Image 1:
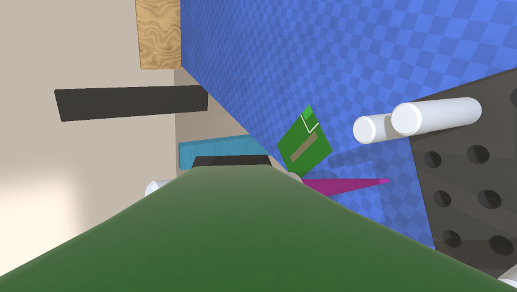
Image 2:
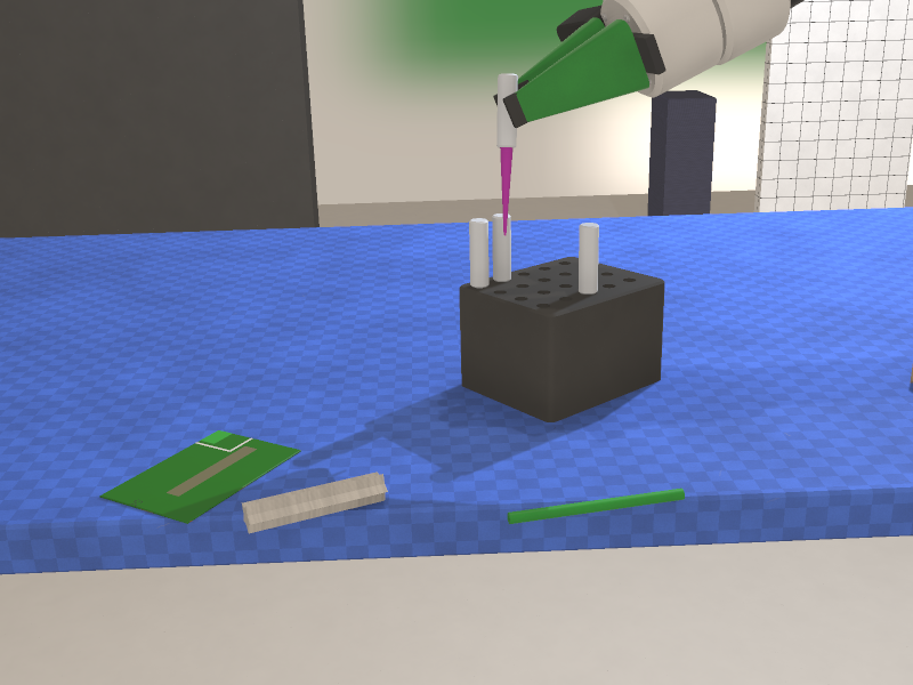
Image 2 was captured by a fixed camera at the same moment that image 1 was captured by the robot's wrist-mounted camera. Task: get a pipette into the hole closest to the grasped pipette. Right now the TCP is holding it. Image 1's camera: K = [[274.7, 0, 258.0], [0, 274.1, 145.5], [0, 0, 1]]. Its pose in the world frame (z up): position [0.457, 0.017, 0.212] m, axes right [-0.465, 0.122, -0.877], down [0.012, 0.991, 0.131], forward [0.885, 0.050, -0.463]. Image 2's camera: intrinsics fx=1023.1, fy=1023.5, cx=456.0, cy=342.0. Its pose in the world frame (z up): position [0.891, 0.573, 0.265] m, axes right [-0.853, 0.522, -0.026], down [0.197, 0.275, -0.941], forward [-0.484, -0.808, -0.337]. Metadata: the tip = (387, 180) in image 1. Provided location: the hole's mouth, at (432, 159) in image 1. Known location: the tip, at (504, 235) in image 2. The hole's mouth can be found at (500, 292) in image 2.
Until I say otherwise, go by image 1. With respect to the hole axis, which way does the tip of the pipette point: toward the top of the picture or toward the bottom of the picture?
Down
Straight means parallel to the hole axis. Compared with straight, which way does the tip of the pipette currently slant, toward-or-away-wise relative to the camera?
Away from the camera
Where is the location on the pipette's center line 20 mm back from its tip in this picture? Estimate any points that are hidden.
(359, 183)
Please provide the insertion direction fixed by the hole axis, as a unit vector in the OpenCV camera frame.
[0.88, -0.13, 0.46]
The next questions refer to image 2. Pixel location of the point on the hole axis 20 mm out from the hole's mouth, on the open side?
(499, 262)
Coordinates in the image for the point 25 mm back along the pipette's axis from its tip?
(505, 195)
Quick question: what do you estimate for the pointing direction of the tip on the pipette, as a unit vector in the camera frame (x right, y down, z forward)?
[-0.01, 0.99, 0.16]
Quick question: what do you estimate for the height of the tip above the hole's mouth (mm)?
38.1
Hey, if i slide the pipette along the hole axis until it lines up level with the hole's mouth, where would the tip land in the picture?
(505, 292)
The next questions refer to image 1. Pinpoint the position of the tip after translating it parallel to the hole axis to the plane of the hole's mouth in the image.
(437, 166)
